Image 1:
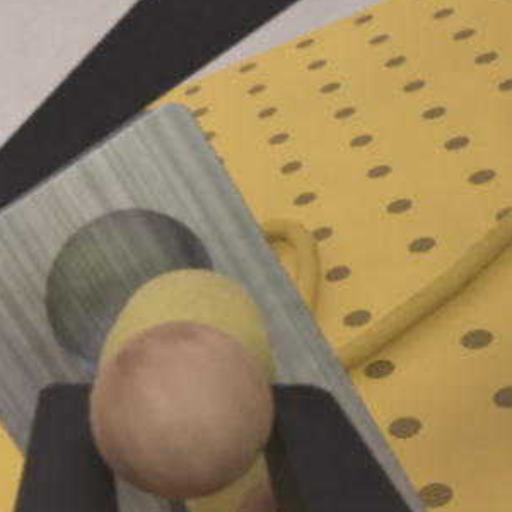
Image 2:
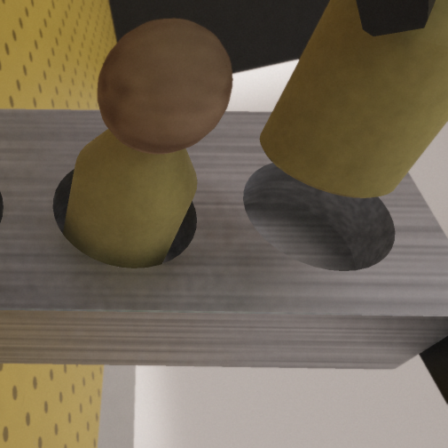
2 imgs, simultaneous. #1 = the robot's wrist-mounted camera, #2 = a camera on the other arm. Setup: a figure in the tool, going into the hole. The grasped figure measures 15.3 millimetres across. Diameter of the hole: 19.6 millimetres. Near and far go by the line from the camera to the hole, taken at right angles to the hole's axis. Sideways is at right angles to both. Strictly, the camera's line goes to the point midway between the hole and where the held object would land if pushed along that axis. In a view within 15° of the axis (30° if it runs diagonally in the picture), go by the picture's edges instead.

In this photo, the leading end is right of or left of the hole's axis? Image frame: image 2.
Left
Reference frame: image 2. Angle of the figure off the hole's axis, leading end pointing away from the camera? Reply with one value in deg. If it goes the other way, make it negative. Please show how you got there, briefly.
If it were straight, the figure would be seen about 53° from end-on
It's seen about 66° from end-on
Its tail end leans 66 - 53 = 13° farther from the camera, so its leading end points closer to the camera
So: -13
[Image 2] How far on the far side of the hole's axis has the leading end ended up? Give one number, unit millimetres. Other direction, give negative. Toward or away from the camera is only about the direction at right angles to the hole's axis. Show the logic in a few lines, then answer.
Leading end at [324, 160], hole at [317, 211]
Gap along the axis ≈ 11.3 mm
Pushed straight in, it lands at [281, 220]
Its miss has a component of 25.8 px closer to the camera
Scale that way ≈ 5.27 px/mm
Offset = 25.8 / 5.27 = 4.9 mm
So: -4.9
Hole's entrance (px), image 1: [131, 296]
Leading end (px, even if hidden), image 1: [189, 342]
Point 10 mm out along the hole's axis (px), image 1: [146, 307]
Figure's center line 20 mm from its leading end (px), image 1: [183, 384]
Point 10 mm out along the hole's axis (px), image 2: [358, 158]
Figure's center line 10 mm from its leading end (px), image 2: [375, 80]
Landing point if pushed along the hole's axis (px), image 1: [169, 327]
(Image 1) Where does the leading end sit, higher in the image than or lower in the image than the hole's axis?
Lower
